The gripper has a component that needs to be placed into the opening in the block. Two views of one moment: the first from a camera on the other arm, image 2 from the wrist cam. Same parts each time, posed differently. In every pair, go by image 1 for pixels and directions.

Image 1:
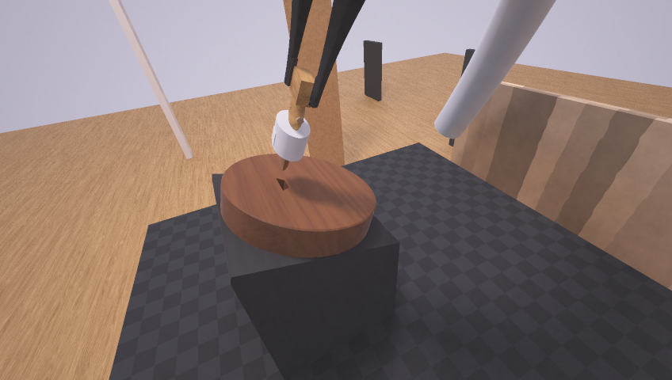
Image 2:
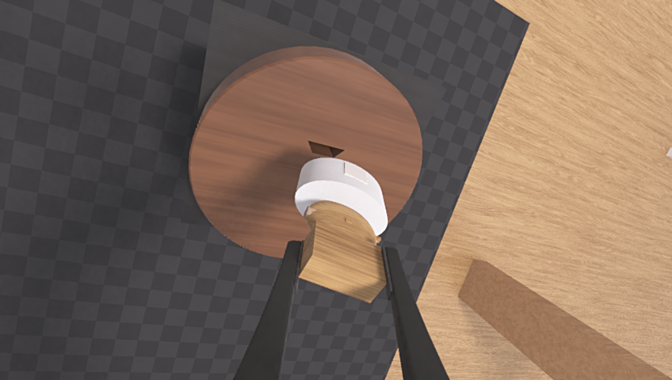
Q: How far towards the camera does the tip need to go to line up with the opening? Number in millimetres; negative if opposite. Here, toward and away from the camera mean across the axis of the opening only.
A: 7.3
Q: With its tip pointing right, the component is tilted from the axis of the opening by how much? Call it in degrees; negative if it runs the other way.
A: -5
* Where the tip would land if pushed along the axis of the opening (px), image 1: (281,179)
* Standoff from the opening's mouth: 12.8 mm

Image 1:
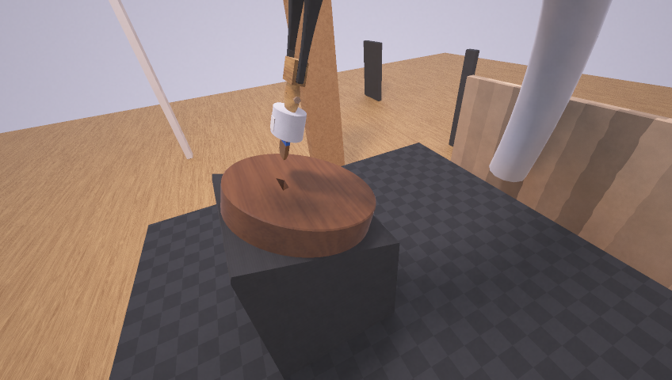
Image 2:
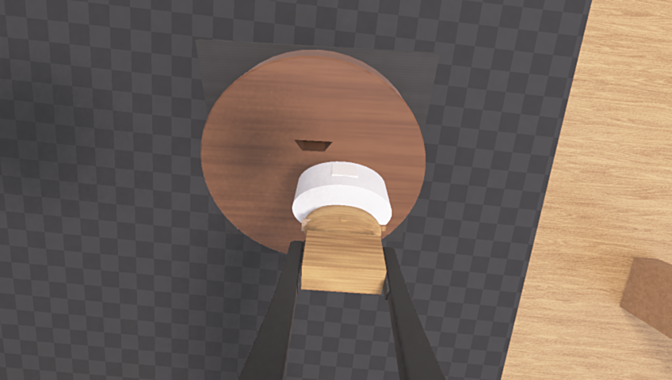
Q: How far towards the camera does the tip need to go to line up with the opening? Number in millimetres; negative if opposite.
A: 16.7
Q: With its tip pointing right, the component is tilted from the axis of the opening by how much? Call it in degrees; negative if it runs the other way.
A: 0
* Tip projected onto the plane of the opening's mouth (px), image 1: (281,175)
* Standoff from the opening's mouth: 17.7 mm

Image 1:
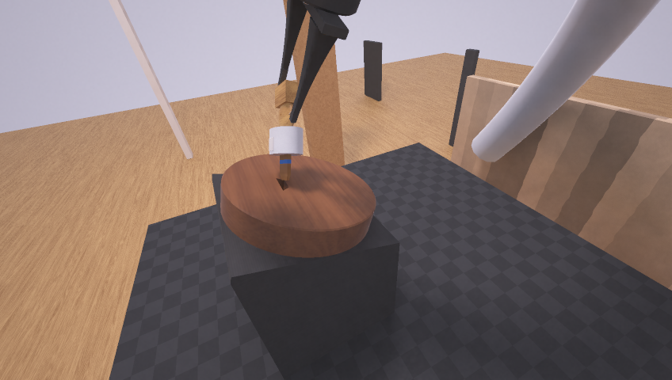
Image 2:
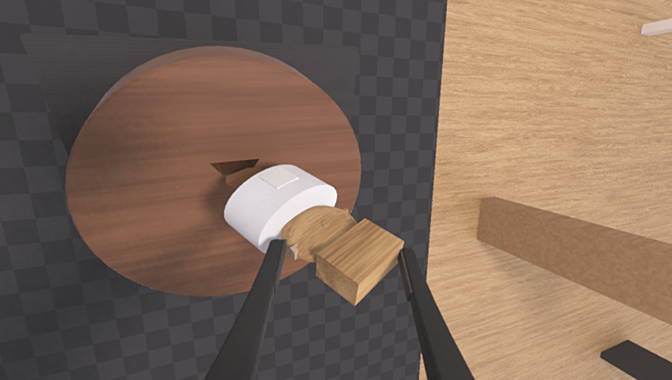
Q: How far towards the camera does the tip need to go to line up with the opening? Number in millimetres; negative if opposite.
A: 0.7
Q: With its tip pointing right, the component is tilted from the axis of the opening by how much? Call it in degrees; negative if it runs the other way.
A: 8
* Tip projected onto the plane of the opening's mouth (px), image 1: (285,183)
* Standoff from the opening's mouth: 3.6 mm
